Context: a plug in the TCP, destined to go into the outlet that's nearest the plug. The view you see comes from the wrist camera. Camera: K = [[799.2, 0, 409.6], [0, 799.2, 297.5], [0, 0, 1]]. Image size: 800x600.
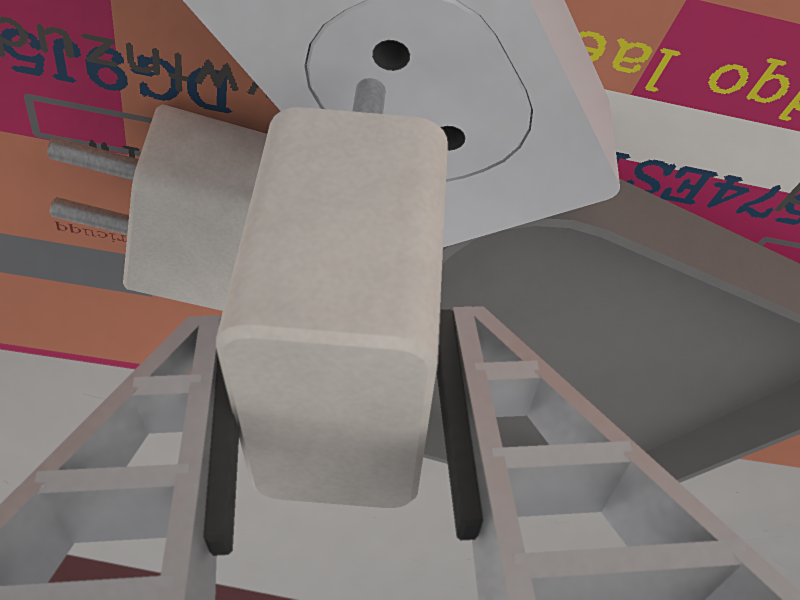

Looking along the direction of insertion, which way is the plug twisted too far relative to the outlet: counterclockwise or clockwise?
clockwise
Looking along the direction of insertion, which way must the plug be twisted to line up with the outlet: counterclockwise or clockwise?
counterclockwise
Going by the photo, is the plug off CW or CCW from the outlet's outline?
It's off 31.9° CW.
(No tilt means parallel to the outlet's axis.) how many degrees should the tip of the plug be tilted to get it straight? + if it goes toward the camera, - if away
+3.1°
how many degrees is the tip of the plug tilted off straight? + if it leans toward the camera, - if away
-3.1°
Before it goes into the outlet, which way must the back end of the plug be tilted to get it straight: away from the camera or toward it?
The back end must be tilted 3.1° away from the camera.
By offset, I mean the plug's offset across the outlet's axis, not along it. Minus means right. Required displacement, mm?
-7.4 mm
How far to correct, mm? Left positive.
-7.4 mm
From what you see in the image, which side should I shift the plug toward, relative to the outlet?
The right
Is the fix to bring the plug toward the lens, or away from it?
Toward the lens, 2.3 mm.
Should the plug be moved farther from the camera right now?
No
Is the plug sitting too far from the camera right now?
Yes
